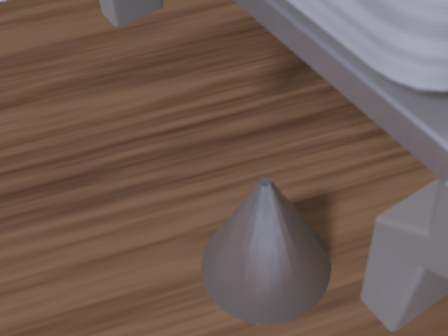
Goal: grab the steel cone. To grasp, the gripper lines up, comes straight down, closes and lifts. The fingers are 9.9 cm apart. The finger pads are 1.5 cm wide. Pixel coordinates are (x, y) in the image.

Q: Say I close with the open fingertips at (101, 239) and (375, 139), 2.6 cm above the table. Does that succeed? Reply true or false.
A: false
